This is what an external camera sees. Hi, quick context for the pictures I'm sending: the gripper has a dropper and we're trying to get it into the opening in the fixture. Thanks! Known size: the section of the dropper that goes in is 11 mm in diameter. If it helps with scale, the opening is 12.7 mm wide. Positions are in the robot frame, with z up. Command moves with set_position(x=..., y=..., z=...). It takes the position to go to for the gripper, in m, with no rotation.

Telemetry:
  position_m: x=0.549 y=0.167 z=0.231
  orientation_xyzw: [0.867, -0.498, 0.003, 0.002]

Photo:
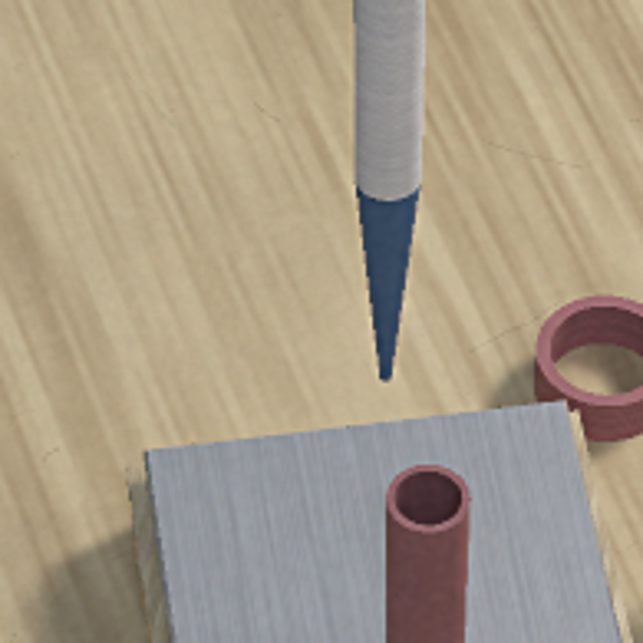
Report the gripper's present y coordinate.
0.167 m
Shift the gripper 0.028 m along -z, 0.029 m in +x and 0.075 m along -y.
set_position(x=0.578, y=0.092, z=0.203)
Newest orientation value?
[0.867, -0.498, 0.003, 0.002]
